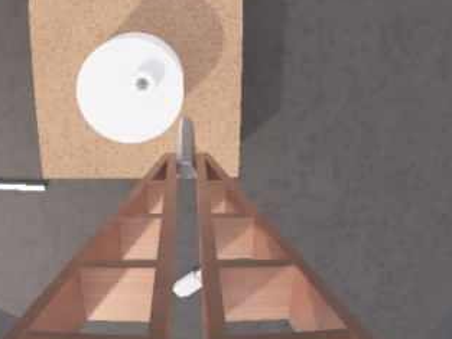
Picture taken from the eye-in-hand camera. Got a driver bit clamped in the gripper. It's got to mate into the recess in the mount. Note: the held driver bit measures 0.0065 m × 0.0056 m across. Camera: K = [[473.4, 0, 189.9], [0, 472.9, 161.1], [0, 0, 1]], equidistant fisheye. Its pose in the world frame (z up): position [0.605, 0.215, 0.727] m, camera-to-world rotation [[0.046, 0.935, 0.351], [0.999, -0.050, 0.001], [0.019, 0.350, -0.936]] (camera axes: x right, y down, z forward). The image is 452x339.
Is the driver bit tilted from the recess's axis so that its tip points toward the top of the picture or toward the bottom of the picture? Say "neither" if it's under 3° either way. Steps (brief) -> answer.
Tip at (186,122)
50 mm back along its center line: (186,160)
If it were straight, that would be at (187,163)
The difference has a component of 2.7 px toward the top of the picture
At about 2.78 px/mm, that's 2.7 / 2.78 = 1.0 mm
Its tail end leans asin(1.0 / 50) = 1° that way, so its tip points toward the bottom of the picture
Answer: neither
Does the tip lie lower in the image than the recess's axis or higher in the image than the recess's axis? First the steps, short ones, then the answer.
Tip at (186,122), recess at (142,84)
Gap along the axis ≈ 36.6 mm
Pushed straight in, it lands at (185,103)
Its miss has a component of 19.5 px toward the bottom of the picture
Scale that way ≈ 1.92 px/mm
Offset = 19.5 / 1.92 = 10.2 mm
Answer: Lower
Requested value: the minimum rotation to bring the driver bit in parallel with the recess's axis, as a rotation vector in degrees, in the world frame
[0, 1, 0]
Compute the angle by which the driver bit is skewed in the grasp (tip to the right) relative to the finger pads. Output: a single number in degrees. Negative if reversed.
0
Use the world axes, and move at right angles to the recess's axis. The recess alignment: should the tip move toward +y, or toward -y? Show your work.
Move to the right ≈ -21.8 mm, along [0.05, 1.00, 0.00]
Move toward the bottom of the picture ≈ -10.2 mm, along [1.00, -0.05, 0.00]
y: -21.8 × 1.0 + -10.2 × -0.05 = -21.3 mm
Answer: -y
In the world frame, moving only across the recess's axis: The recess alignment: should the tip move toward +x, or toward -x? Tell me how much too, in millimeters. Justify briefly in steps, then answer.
Move to the right ≈ -21.8 mm, along [0.05, 1.00, 0.00]
Move toward the bottom of the picture ≈ -10.2 mm, along [1.00, -0.05, 0.00]
x: -21.8 × 0.05 + -10.2 × 1.0 = -11.3 mm
Answer: -x, 11.3 mm
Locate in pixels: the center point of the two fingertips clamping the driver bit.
(186,162)
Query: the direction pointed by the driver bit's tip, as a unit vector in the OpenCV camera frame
[-0.01, -0.33, 0.94]
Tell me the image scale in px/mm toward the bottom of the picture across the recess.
1.9
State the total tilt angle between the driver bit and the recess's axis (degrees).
1°
